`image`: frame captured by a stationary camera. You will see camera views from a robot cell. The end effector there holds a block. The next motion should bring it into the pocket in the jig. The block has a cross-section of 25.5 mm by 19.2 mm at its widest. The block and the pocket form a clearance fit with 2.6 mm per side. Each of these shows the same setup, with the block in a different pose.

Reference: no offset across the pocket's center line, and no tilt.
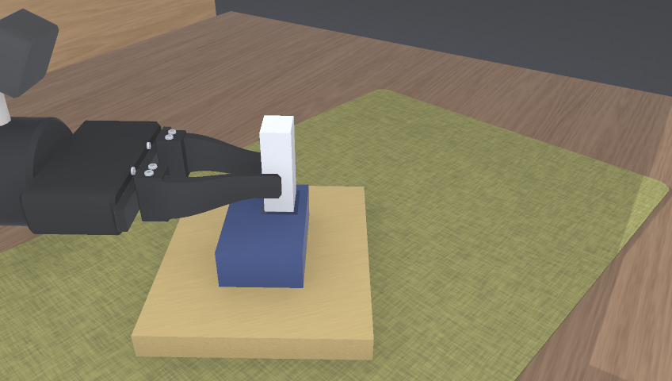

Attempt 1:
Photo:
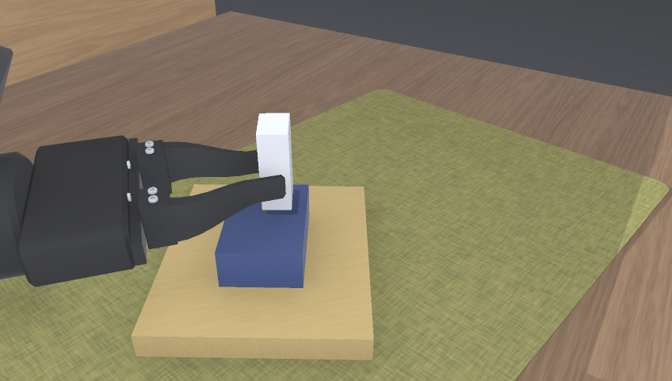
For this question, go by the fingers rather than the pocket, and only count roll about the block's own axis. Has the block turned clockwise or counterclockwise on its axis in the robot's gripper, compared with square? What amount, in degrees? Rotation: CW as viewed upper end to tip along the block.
clockwise, 15°
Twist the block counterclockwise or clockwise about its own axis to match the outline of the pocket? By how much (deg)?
clockwise, 2°
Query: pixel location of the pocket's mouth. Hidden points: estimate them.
(280, 201)
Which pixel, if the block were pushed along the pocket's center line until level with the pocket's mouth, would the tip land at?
(278, 204)
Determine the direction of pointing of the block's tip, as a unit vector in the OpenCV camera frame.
[-0.01, 0.80, 0.60]
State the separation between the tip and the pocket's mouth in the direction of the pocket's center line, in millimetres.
4.9 mm

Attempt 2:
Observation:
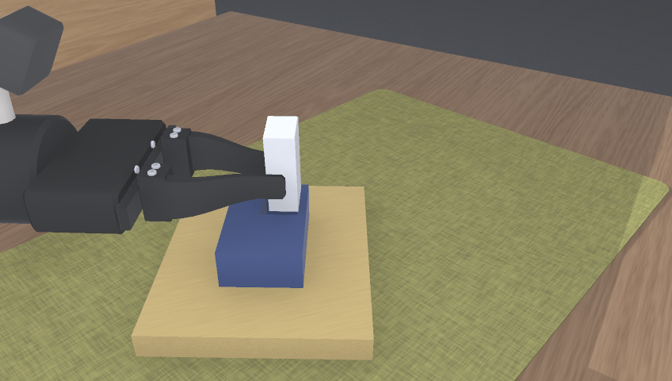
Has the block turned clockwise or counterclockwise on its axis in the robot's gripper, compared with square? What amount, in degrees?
0°
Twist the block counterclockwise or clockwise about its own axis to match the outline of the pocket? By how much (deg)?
counterclockwise, 1°
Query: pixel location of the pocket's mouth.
(280, 201)
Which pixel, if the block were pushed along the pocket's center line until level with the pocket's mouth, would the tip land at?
(285, 202)
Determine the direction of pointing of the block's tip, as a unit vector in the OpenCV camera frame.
[0.00, 0.78, 0.62]
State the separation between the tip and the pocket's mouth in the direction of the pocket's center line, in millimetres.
2.0 mm

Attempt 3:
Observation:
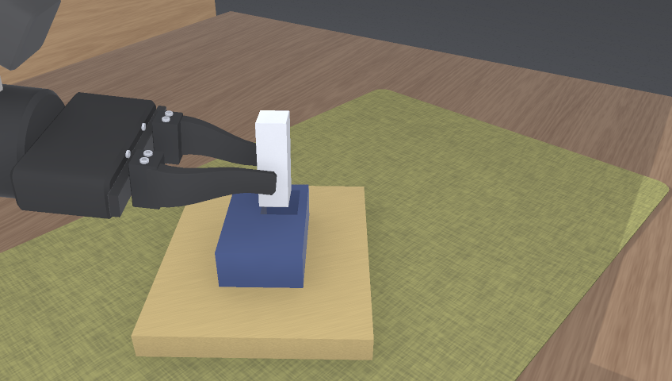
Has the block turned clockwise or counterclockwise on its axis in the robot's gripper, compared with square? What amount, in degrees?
0°
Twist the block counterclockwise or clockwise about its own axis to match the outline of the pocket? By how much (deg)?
0°
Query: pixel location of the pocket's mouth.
(280, 201)
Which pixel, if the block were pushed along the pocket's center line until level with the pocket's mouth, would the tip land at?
(275, 201)
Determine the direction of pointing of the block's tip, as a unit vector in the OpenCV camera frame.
[-0.01, 0.90, 0.44]
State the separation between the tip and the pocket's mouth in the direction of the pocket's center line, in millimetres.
2.7 mm

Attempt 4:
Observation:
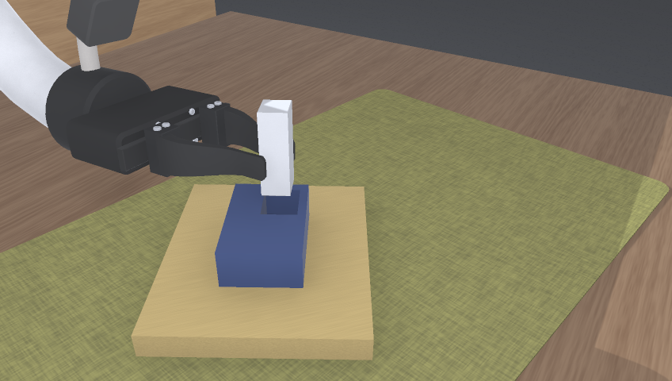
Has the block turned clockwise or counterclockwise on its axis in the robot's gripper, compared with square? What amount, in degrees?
counterclockwise, 28°
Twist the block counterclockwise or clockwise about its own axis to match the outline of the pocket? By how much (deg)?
counterclockwise, 2°
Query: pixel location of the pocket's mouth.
(280, 201)
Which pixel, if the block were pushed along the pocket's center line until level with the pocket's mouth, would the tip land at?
(278, 196)
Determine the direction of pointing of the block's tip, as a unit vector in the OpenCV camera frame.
[-0.01, 0.89, 0.46]
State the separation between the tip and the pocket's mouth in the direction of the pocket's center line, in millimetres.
7.5 mm

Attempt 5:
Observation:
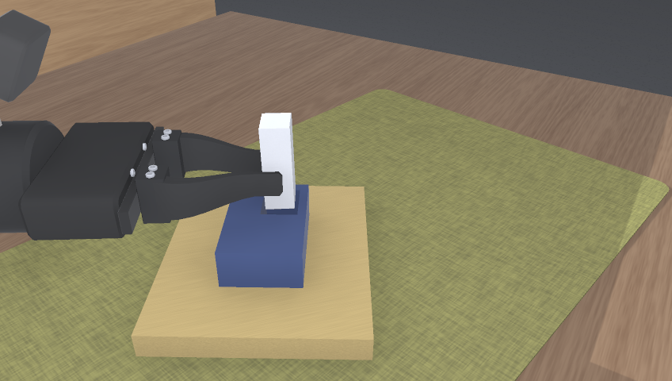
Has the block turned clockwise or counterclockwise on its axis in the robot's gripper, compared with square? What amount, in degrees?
clockwise, 2°
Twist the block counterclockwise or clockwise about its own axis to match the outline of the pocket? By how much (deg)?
clockwise, 2°
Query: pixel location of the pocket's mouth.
(280, 201)
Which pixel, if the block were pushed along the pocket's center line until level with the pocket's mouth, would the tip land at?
(281, 200)
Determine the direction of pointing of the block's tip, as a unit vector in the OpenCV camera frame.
[0.02, 0.87, 0.50]
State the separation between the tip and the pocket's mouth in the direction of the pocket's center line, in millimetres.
0.8 mm

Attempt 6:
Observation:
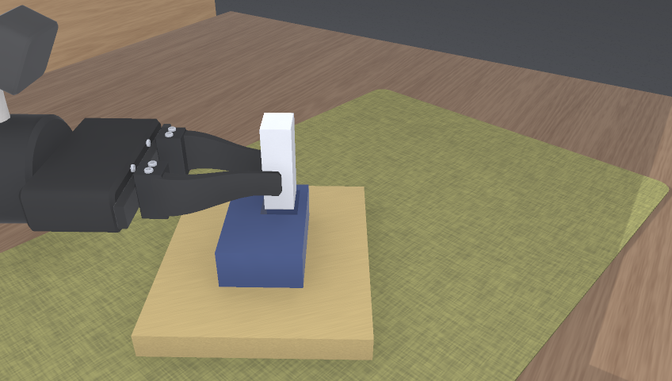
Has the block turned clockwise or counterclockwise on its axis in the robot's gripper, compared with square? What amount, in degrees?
0°
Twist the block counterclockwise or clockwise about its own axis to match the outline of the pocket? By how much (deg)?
0°
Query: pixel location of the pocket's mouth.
(280, 201)
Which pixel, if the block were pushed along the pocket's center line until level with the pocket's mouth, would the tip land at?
(281, 201)
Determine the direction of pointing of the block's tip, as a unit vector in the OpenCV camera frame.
[-0.01, 0.85, 0.52]
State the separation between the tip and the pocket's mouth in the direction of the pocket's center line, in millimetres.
2.2 mm
